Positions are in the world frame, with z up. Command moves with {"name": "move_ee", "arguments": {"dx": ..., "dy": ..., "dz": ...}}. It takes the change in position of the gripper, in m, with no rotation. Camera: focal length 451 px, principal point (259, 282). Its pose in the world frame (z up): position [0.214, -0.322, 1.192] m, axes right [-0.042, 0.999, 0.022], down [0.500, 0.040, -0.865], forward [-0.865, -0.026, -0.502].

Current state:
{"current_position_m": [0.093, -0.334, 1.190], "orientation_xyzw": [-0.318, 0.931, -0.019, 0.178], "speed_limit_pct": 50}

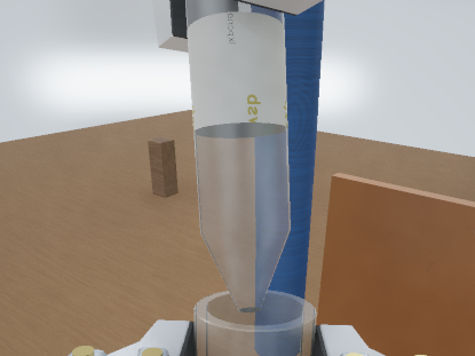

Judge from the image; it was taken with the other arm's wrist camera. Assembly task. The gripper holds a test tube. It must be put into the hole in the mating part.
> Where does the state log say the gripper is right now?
[0.093, -0.334, 1.190]
